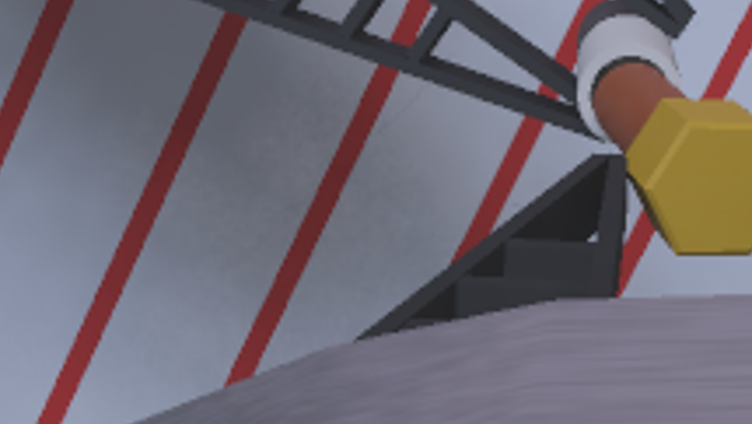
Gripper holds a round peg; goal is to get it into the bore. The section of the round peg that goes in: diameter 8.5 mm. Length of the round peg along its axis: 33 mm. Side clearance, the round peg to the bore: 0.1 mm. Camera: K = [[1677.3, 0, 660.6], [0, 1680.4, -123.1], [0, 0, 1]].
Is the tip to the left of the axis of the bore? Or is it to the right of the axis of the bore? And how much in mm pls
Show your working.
Tip at (631,101), bore at (630,95)
Gap along the axis ≈ 2.3 mm
Pushed straight in, it lands at (630,95)
Its miss has a component of 0.1 px right
Scale that way ≈ 9.35 px/mm
Offset = 0.1 / 9.35 = 0.0 mm
Final answer: 0.0 mm
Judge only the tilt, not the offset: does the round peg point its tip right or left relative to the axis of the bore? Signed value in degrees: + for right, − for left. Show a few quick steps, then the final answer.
Tip at (631,101)
30 mm back along its center line: (711,181)
If it were straight, that would be at (643,191)
The difference has a component of 69.3 px right
At about 11.33 px/mm, that's 69.3 / 11.33 = 6.1 mm
Its rear end leans asin(6.1 / 30) = 12° that way, so its tip points left
Final answer: -12
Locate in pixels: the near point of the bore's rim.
(625,56)
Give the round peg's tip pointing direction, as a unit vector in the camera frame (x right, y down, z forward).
[-0.25, -0.11, 0.96]
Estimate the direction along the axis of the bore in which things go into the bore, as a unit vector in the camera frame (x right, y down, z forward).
[-0.05, -0.13, 0.99]
